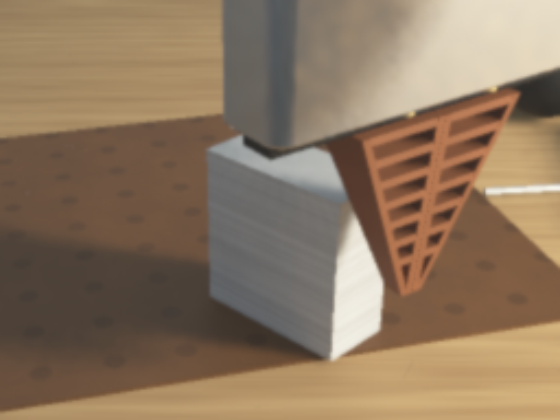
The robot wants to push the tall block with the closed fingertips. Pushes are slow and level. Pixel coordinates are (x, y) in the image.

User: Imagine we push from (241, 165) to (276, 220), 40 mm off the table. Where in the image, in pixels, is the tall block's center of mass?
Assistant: (294, 241)

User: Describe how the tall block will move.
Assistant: It slides, and turns counterclockwise by about 10° (seen from above).
